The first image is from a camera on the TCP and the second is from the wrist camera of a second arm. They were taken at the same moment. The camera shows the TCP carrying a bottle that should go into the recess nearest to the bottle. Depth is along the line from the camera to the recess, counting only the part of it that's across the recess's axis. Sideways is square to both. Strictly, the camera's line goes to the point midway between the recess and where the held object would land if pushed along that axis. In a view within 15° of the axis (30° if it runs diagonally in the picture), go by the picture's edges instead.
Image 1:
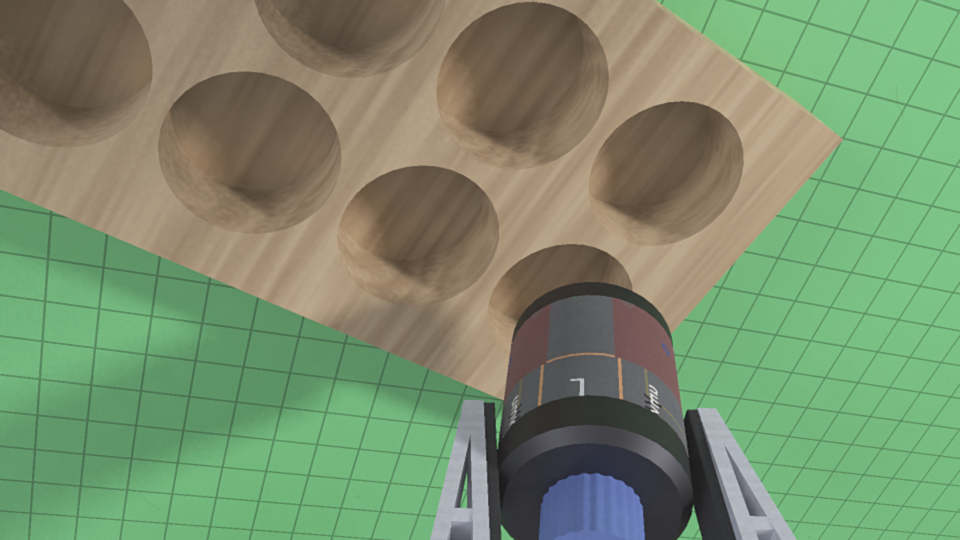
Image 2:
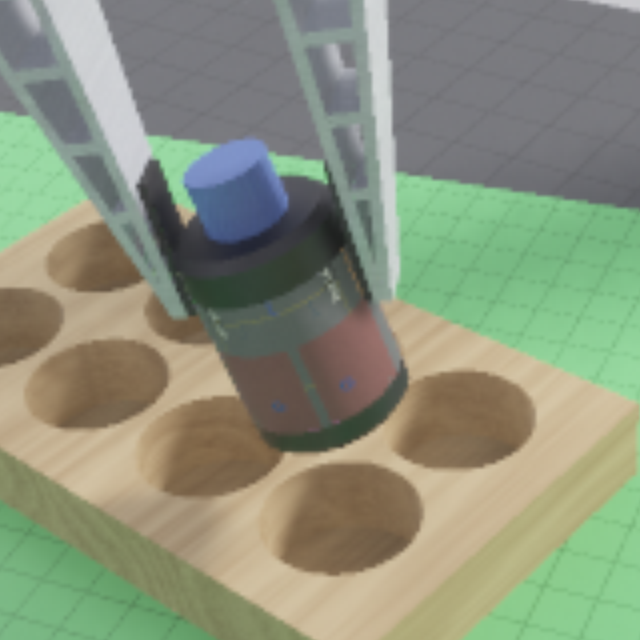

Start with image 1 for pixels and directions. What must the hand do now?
Tilt the bottle's rear end 14° right and 8° away from the camera, pivoting on its leading end. Move the bottle 3 mm left and 7 mm away from the camera. Then guide it straight in.
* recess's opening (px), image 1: (560, 308)
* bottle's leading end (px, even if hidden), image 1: (591, 344)
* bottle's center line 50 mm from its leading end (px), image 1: (591, 523)
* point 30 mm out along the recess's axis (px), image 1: (594, 389)
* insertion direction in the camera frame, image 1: [-0.16, -0.54, 0.83]
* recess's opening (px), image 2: (340, 515)
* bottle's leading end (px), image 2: (335, 407)
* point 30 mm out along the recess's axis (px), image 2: (326, 407)
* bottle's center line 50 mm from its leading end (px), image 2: (242, 204)
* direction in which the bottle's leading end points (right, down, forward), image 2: [0.35, 0.74, 0.57]
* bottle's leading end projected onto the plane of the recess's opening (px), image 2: (346, 492)
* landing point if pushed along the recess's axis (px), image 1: (563, 282)
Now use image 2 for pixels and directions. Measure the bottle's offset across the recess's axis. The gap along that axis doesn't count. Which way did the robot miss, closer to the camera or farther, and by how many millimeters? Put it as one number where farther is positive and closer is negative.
+7 mm
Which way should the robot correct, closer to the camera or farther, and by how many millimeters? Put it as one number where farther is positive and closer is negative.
-7 mm
